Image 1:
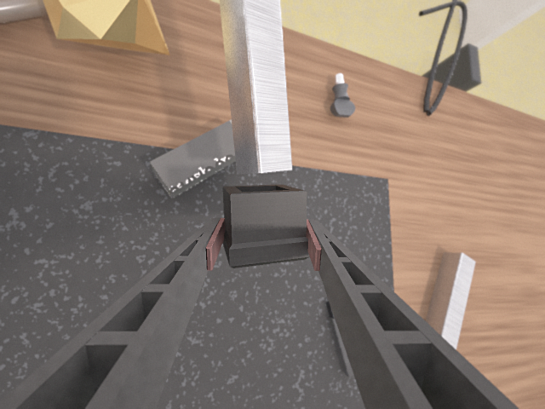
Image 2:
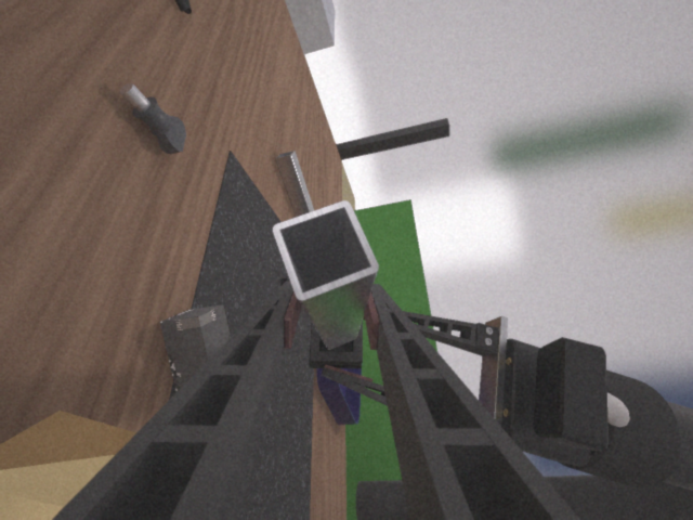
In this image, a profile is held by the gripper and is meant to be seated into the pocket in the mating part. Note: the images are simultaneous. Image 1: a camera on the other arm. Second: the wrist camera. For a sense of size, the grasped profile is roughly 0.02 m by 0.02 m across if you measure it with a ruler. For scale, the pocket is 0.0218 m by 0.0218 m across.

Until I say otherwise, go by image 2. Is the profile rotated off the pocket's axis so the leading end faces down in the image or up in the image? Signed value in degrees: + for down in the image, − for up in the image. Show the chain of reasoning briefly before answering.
Leading end at (337, 329)
50 mm back along its center line: (334, 315)
If it were straight, that would be at (339, 308)
The difference has a component of 6.5 px down in the image
At about 2.01 px/mm, that's 6.5 / 2.01 = 3.2 mm
Its back end leans asin(3.2 / 50) = 4° that way, so its leading end points up in the image
Final answer: -4
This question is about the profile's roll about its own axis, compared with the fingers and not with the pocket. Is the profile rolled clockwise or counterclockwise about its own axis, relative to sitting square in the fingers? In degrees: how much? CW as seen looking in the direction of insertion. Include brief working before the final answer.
Across its leading end, its midline runs from (322, 335) to (351, 323)
Square in the fingers, that would run from (321, 328) to (352, 329)
So it's rolled about 23° counterclockwise
Final answer: 23 degrees counterclockwise
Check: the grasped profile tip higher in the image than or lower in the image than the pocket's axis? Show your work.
Leading end at (337, 329), pocket at (336, 334)
Gap along the axis ≈ 7.9 mm
Pushed straight in, it lands at (336, 331)
Its miss has a component of 2.8 px up in the image
Scale that way ≈ 1.55 px/mm
Offset = 2.8 / 1.55 = 1.8 mm
Final answer: higher
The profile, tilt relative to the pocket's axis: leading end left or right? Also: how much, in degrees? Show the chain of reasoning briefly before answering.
Leading end at (337, 329)
50 mm back along its center line: (334, 315)
If it were straight, that would be at (339, 308)
The difference has a component of 4.3 px left
At about 2.04 px/mm, that's 4.3 / 2.04 = 2.1 mm
Its back end leans asin(2.1 / 50) = 2° that way, so its leading end points right
Final answer: 2 degrees right
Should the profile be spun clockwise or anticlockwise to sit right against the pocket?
clockwise
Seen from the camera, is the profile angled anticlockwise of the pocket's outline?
Yes
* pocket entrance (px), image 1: (260, 188)
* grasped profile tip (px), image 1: (264, 171)
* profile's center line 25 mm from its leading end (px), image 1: (259, 118)
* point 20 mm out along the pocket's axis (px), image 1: (260, 146)
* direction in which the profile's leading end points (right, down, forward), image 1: [0.08, 0.99, 0.14]
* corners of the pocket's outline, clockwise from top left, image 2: (320, 317), (353, 318), (353, 352), (319, 351)
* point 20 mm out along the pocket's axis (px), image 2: (337, 328)
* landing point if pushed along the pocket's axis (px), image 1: (264, 188)
